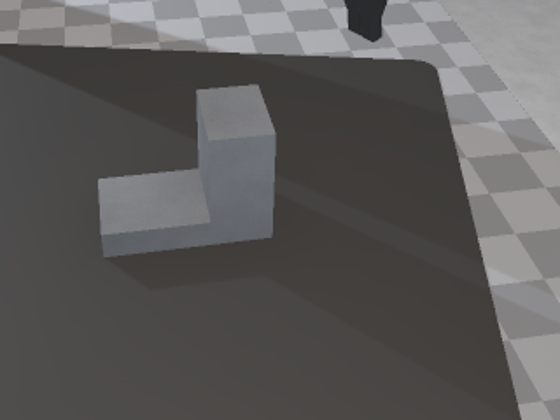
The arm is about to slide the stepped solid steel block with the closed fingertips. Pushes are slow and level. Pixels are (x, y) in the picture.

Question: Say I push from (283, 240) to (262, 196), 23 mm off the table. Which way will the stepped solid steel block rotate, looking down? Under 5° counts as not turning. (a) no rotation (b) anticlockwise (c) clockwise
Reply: b
